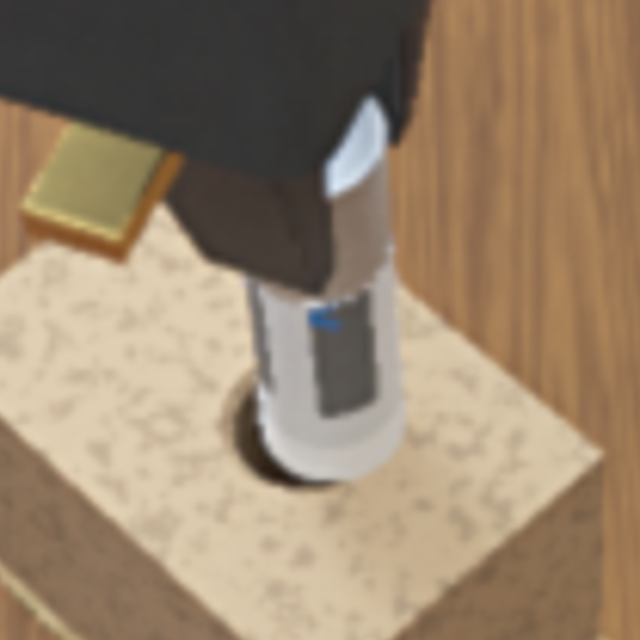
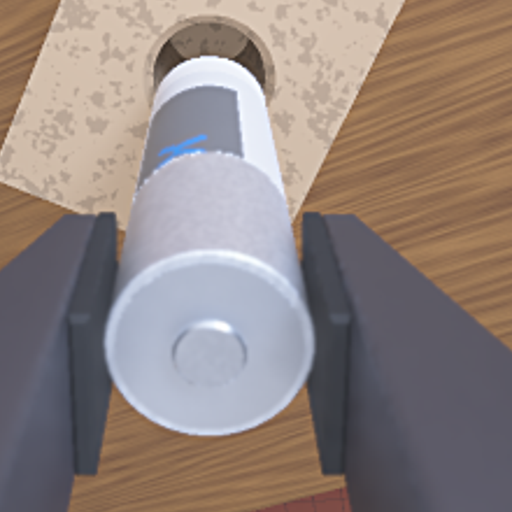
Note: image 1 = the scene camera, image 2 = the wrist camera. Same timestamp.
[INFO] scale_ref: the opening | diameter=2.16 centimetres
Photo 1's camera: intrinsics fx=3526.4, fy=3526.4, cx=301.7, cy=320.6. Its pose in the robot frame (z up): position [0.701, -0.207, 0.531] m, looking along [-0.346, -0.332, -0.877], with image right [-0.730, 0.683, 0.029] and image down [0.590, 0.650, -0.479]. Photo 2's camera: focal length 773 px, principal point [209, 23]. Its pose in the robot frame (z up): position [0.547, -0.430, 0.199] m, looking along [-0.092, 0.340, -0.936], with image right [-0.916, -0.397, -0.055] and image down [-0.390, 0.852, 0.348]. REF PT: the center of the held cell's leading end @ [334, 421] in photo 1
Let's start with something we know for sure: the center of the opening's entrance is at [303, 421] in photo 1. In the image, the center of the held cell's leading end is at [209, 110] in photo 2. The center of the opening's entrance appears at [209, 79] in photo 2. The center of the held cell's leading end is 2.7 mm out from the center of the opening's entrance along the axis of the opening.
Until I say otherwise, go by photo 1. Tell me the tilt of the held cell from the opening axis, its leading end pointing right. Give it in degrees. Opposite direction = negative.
0

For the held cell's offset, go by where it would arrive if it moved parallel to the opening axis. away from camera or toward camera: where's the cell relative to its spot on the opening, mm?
toward camera, 2.4 mm

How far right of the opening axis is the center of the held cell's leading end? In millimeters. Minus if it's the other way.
4.5

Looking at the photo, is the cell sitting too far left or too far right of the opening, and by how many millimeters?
Too far right, 4.5 mm
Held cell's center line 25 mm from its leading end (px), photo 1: [324, 326]
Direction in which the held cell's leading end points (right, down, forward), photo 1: [0.06, 0.56, 0.82]
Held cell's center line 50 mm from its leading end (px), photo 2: [209, 246]
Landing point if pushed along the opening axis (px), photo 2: [209, 105]
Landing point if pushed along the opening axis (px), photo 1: [335, 431]
